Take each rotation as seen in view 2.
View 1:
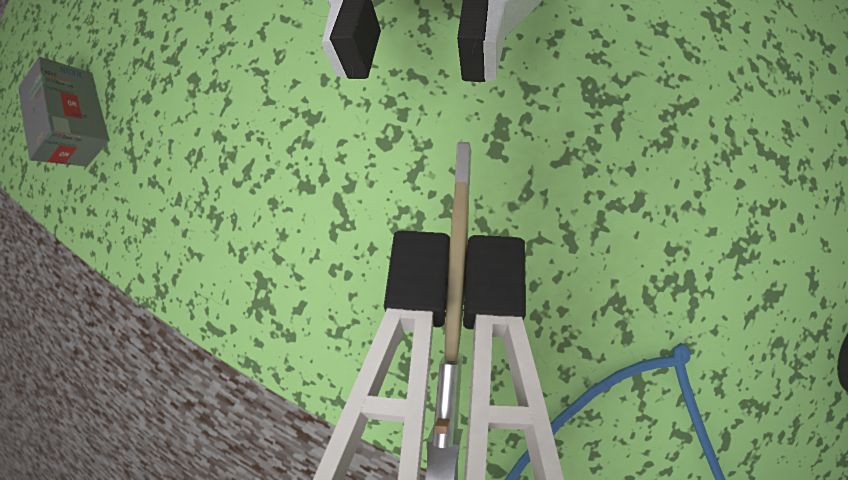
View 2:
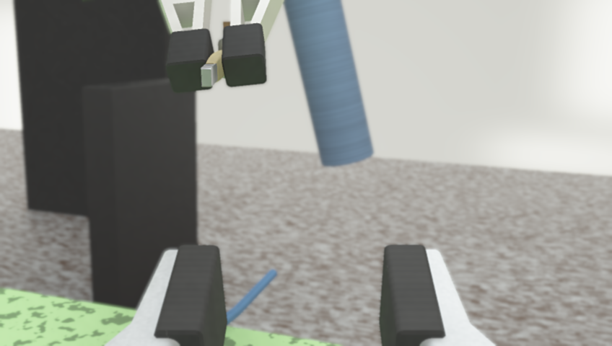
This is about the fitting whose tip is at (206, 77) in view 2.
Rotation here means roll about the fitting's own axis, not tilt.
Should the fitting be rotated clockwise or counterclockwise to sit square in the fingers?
counterclockwise
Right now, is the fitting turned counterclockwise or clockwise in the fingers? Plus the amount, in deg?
clockwise, 6 deg
